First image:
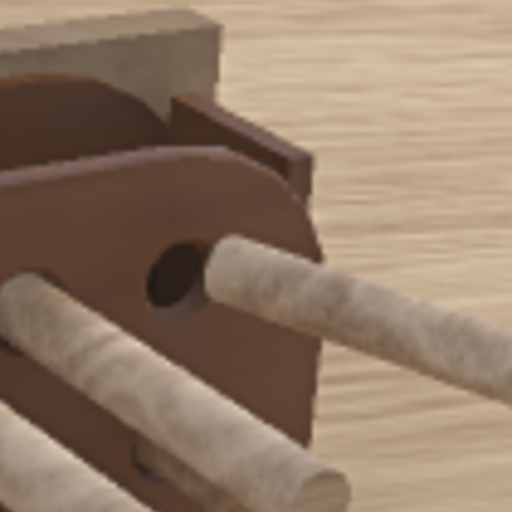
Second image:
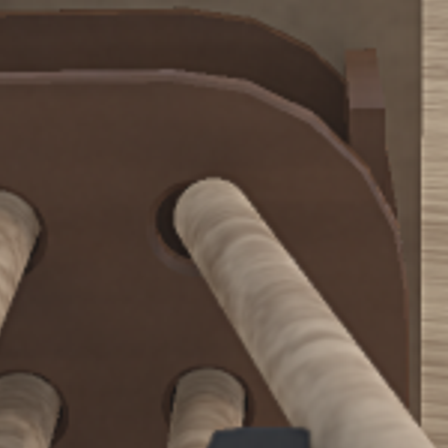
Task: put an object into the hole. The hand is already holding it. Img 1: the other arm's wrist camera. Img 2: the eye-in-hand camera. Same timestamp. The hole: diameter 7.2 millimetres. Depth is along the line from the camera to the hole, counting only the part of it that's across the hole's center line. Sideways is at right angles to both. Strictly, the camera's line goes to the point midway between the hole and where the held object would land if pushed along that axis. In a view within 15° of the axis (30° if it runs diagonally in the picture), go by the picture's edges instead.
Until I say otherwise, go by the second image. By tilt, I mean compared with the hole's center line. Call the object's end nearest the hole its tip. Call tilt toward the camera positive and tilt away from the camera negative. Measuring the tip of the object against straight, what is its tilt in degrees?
-5°

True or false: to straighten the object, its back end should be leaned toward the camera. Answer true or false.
false

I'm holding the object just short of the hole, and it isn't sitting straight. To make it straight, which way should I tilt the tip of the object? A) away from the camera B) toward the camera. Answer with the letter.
B

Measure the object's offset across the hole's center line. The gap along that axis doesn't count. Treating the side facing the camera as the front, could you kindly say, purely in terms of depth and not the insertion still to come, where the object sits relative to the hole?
In front of it

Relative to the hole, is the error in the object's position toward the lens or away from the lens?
Toward the lens

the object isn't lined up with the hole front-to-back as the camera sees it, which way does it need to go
back, away from the camera

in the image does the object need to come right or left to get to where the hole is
left

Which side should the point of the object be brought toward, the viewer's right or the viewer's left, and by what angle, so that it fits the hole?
The viewer's right, 14°

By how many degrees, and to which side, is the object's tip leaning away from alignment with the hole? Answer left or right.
14 degrees, left

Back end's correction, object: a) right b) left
b
